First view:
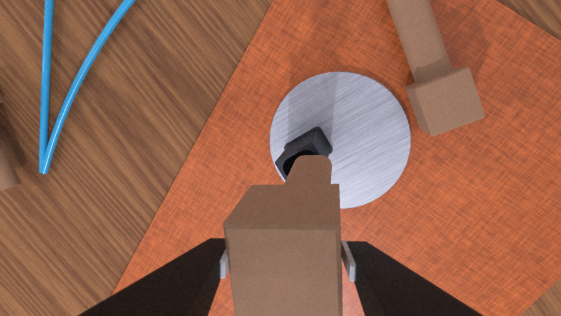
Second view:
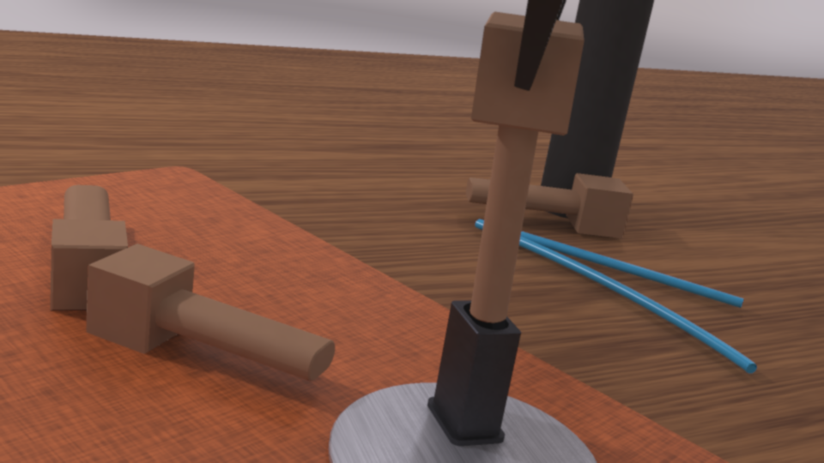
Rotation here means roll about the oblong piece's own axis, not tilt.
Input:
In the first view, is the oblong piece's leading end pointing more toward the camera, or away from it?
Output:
away
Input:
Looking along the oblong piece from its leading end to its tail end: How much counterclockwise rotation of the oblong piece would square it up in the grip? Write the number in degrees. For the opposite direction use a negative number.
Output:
+4.9
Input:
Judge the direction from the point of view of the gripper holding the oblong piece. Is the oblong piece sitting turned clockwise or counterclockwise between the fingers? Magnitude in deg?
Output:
4.9 deg counterclockwise
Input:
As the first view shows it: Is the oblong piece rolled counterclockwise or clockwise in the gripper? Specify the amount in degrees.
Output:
4.9 deg counterclockwise
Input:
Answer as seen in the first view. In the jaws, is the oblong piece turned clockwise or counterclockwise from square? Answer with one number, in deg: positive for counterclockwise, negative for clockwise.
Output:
+4.9
